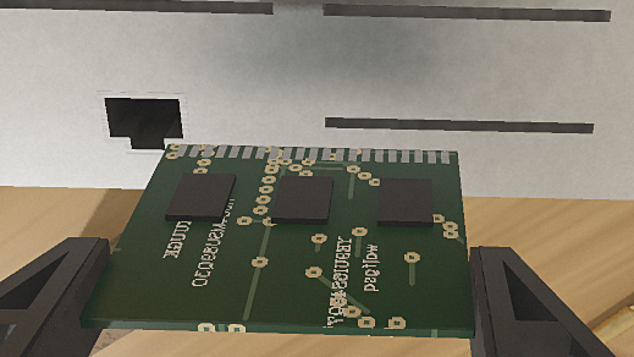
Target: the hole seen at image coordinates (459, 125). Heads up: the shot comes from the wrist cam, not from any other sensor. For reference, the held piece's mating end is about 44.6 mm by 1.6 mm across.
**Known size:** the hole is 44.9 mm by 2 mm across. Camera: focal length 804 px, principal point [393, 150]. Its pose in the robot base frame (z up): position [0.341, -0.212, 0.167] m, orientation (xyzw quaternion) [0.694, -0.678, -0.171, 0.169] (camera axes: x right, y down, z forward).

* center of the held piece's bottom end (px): [313, 151]
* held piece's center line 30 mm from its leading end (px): [288, 275]
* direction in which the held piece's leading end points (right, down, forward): [0.02, -0.51, 0.86]
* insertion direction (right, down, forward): [0.01, -0.47, 0.88]
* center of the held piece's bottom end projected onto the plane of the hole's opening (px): [319, 120]
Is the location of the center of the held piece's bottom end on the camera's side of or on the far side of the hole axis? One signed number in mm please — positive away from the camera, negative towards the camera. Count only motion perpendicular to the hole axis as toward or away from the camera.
-0.2
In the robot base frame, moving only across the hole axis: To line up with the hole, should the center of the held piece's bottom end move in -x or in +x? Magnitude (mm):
-x, 0.4 mm
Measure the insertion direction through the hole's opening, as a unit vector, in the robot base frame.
[0.00, 0.00, -1.00]
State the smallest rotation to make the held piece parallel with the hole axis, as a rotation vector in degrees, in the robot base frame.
[0, 3, 0]
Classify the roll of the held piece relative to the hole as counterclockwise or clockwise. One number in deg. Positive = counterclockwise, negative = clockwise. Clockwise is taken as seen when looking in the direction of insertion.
0
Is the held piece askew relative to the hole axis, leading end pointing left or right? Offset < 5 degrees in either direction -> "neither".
neither
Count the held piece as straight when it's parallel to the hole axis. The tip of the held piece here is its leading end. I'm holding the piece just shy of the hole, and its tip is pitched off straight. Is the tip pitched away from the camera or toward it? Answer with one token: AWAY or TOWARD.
TOWARD
